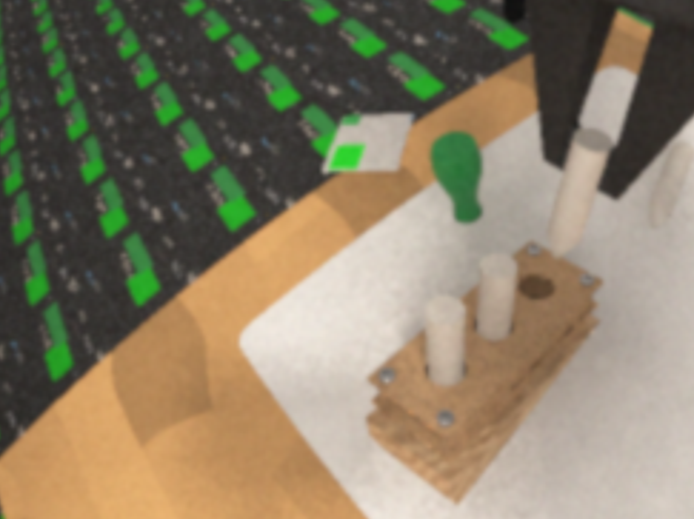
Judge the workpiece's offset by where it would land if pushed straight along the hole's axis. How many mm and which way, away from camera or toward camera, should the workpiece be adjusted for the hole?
3.7 mm away from the camera.
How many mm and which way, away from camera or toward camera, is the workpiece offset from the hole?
3.7 mm toward the camera.
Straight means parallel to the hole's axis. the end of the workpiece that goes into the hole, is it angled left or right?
left
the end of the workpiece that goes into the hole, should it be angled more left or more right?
right
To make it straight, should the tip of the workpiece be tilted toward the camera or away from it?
The tip should be tilted 5° toward the camera.
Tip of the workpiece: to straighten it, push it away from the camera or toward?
Toward
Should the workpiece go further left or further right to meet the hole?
left
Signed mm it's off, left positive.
-6.3 mm
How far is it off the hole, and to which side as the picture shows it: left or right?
6.3 mm to the right
